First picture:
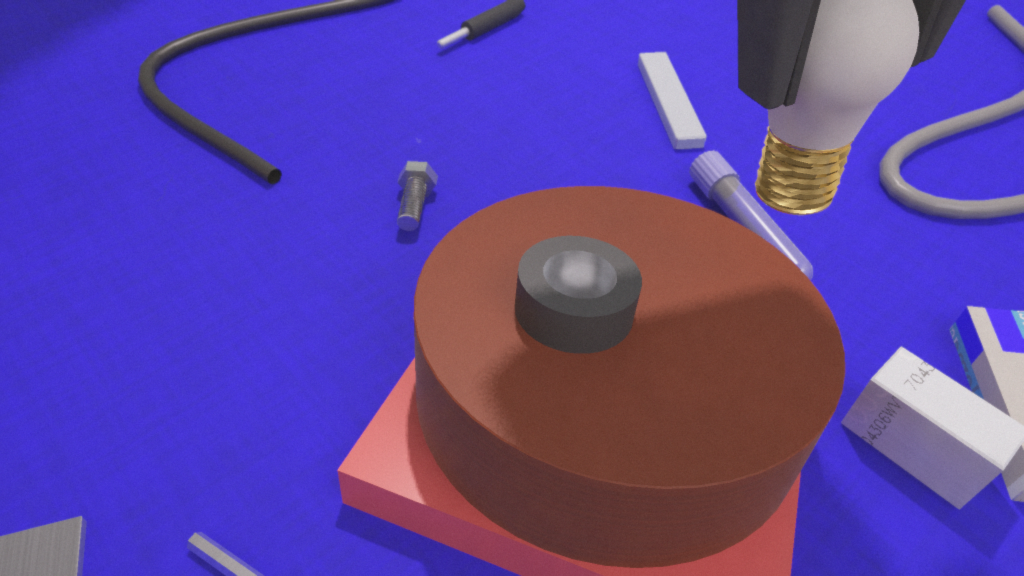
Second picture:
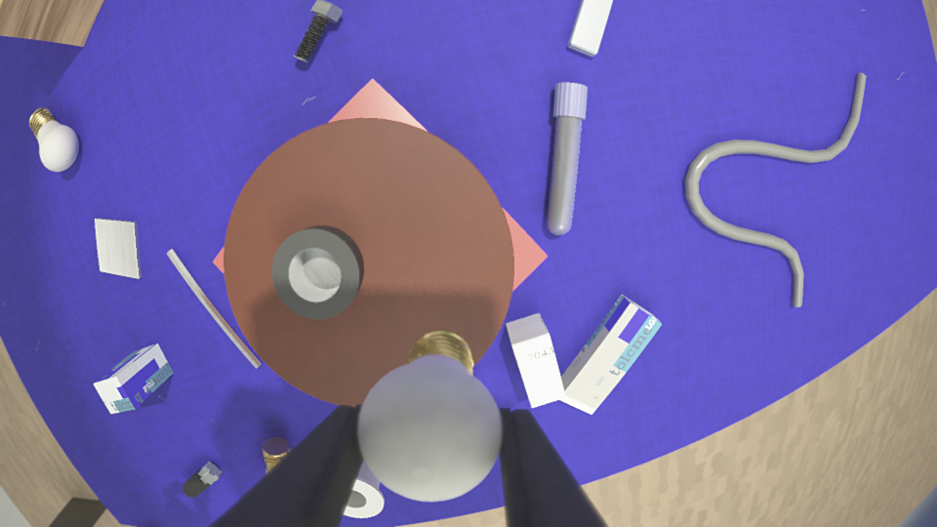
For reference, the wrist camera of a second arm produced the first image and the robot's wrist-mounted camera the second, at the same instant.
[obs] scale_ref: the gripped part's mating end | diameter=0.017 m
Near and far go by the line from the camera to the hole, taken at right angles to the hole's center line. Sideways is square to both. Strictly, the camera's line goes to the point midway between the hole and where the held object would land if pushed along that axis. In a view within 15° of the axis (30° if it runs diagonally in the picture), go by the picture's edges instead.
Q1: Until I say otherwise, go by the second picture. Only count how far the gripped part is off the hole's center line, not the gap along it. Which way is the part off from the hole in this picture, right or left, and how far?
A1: Right, 43.7 mm

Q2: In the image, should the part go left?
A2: Yes

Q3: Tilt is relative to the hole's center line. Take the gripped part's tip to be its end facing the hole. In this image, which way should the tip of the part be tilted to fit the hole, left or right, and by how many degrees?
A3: Left, 6.8 degrees

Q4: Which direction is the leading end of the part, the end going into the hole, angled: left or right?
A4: right

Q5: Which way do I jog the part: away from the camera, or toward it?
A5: toward

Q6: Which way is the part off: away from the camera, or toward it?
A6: away

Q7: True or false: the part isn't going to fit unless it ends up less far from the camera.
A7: True
